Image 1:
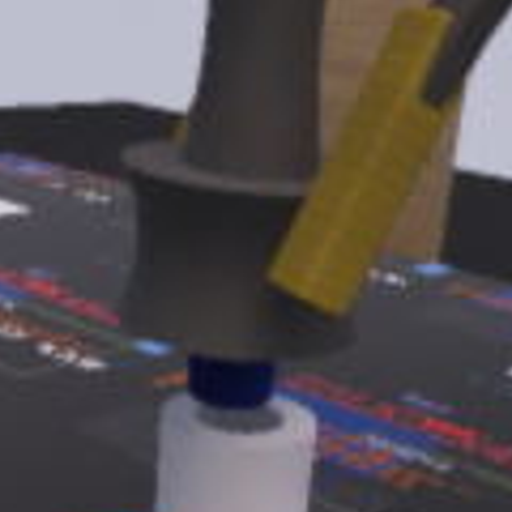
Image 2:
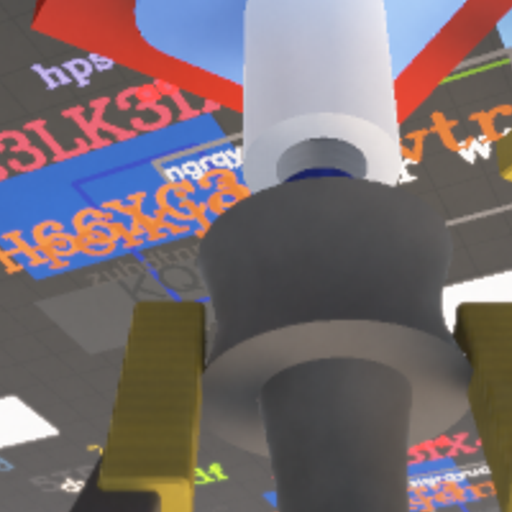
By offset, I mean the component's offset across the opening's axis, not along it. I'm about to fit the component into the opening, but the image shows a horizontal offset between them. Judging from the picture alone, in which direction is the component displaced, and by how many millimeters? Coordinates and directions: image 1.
Left, 1.6 mm.
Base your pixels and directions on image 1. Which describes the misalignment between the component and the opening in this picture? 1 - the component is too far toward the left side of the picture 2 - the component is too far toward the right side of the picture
1
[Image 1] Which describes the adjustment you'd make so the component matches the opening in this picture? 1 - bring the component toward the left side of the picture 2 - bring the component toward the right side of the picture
2
